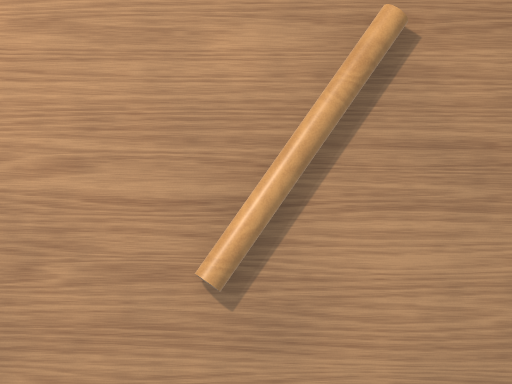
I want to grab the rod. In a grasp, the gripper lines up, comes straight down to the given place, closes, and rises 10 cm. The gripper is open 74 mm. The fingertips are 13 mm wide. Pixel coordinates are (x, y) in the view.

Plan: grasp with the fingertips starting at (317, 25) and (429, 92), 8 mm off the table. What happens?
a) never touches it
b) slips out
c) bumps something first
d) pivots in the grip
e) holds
e
